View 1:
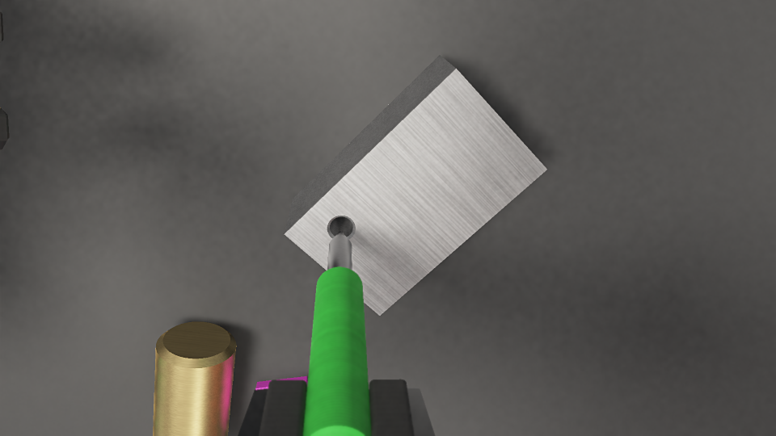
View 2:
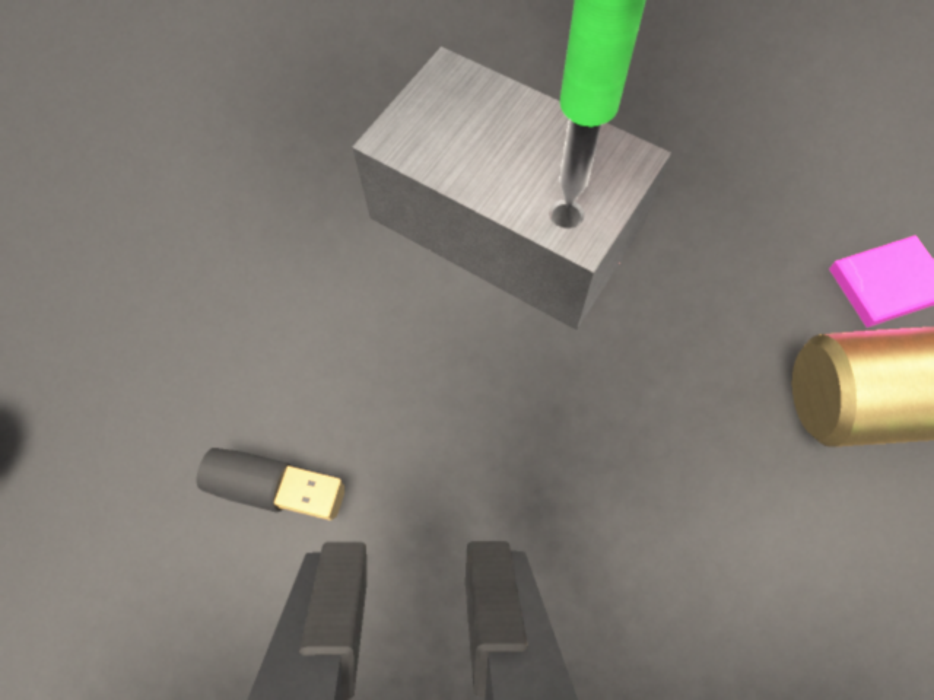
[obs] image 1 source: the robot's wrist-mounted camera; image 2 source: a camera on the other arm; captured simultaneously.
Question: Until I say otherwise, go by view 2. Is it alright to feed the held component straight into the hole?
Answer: Yes. It's lined up and straight, so guide it straight in.
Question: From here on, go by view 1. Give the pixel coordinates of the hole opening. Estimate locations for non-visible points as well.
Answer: (341, 228)
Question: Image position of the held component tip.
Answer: (340, 232)
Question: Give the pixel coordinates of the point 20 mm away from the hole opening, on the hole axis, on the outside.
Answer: (340, 261)
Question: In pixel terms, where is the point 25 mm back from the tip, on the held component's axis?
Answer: (339, 277)
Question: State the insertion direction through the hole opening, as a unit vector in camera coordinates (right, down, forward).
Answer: [-0.07, -0.38, 0.92]
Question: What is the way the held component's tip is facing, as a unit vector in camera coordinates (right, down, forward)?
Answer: [-0.07, -0.38, 0.92]
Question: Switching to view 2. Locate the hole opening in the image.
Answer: (566, 214)
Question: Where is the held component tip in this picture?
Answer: (568, 206)
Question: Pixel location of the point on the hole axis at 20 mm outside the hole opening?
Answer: (578, 152)
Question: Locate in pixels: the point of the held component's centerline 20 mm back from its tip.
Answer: (581, 142)
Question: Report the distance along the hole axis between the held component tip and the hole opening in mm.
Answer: 3.0 mm
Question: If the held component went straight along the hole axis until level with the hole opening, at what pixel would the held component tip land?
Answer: (566, 214)
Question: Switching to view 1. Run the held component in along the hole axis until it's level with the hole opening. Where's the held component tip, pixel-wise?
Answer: (340, 228)
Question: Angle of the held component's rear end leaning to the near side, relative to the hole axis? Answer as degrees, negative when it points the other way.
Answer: 0
